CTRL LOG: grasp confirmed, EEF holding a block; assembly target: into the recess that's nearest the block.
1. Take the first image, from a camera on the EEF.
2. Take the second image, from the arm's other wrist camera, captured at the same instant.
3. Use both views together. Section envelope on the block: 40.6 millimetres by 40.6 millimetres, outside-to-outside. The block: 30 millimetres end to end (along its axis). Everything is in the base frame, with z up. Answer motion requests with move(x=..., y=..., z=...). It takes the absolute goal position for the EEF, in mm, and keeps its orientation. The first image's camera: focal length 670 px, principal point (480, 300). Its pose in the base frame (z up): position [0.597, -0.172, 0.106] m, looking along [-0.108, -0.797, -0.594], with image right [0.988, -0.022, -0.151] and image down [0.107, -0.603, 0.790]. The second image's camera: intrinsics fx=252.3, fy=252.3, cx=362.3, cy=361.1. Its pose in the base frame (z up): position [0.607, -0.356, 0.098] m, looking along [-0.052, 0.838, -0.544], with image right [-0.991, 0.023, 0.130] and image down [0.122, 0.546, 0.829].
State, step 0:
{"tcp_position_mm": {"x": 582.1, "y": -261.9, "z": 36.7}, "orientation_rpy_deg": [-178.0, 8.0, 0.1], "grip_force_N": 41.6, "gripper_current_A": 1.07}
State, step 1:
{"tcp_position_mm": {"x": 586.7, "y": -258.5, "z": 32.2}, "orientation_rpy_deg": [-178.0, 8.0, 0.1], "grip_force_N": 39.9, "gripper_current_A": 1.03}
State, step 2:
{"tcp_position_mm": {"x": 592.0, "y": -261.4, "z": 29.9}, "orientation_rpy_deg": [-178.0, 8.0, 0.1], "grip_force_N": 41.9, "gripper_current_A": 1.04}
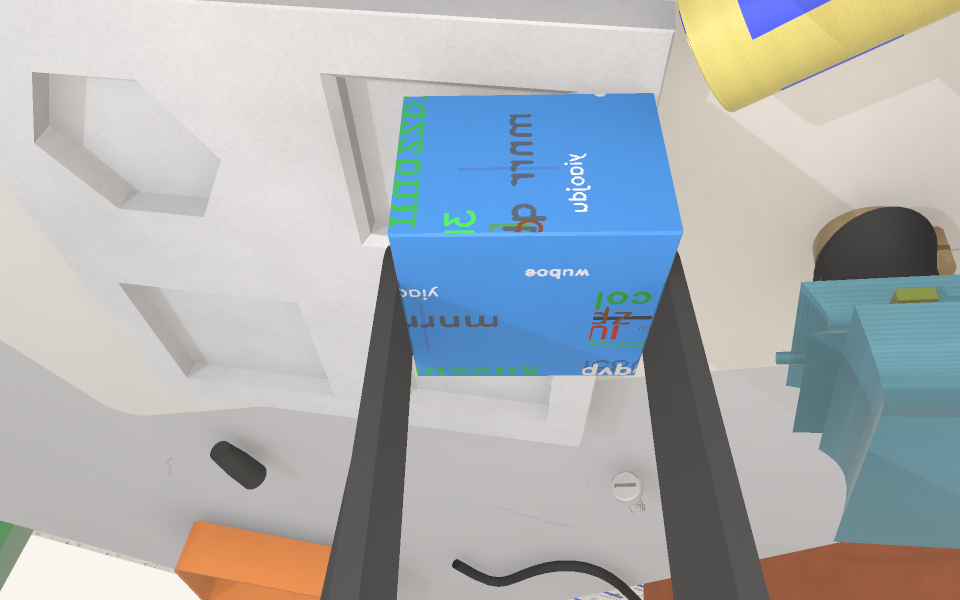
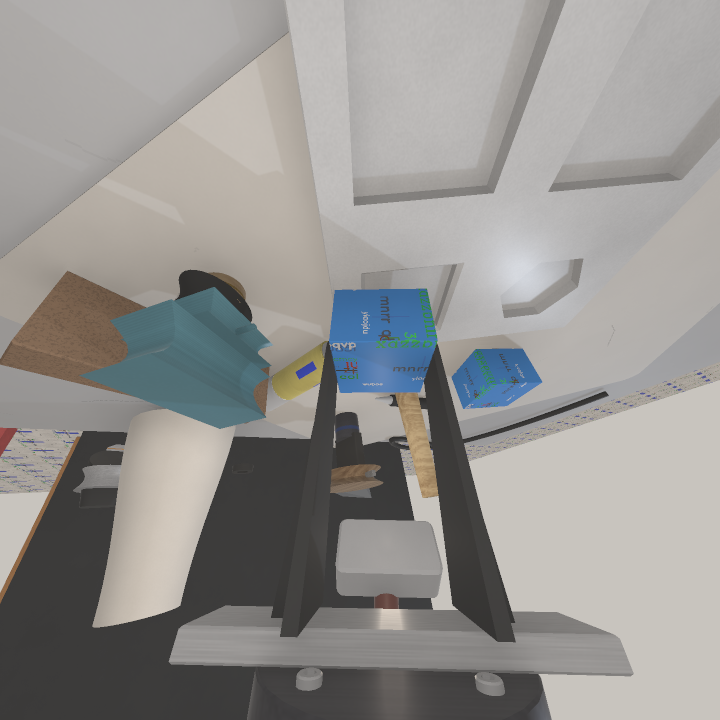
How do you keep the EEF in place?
move(x=592.0, y=-261.4, z=29.9)

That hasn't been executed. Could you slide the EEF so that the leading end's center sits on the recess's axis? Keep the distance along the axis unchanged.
move(x=577.6, y=-265.9, z=29.9)
